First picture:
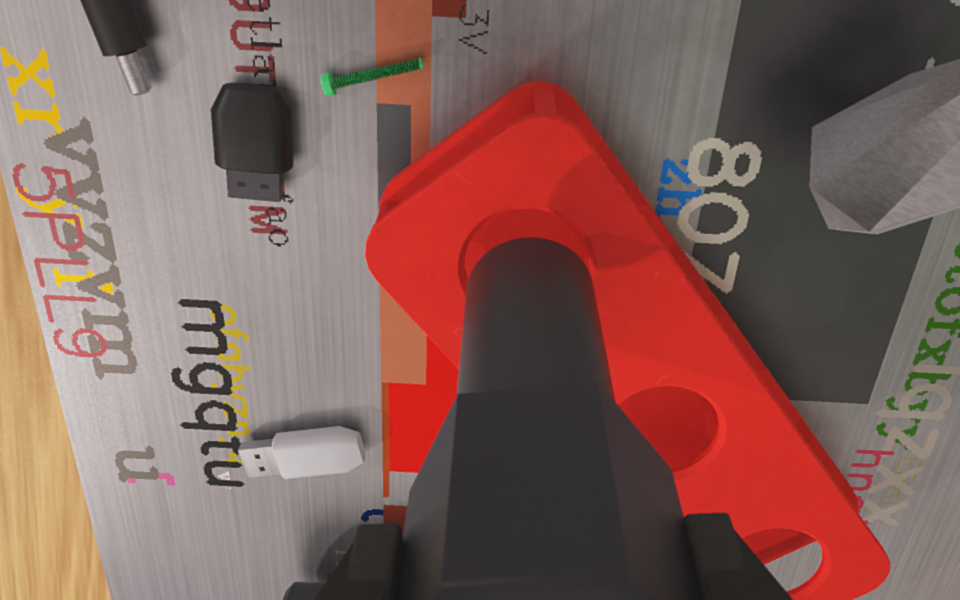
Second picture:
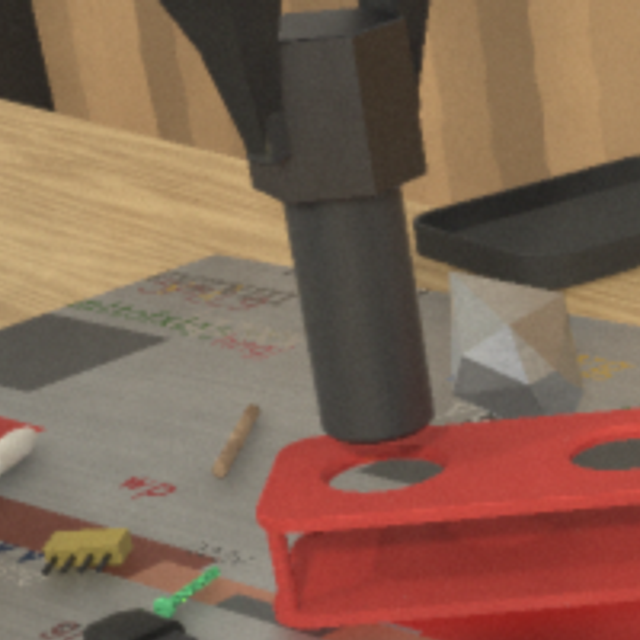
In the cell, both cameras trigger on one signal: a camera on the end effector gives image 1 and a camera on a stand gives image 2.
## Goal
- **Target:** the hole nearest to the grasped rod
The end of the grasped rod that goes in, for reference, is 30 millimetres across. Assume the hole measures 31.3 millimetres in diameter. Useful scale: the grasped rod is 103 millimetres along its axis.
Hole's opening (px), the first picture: (527, 269)
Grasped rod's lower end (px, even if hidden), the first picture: (529, 291)
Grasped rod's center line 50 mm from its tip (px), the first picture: (536, 423)
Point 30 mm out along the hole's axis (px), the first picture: (529, 333)
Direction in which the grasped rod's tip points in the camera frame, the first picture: [0.03, -0.50, 0.87]
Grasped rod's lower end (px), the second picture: (379, 427)
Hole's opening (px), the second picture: (385, 467)
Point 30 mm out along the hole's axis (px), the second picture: (367, 359)
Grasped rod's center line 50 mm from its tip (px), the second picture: (349, 240)
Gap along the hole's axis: 11.2 mm
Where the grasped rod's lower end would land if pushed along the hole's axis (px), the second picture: (386, 467)
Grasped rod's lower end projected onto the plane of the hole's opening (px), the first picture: (528, 269)
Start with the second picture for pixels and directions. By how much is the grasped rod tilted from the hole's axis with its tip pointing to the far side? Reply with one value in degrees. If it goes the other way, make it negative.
0
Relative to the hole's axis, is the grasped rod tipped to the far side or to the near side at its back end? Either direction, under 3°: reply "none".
none
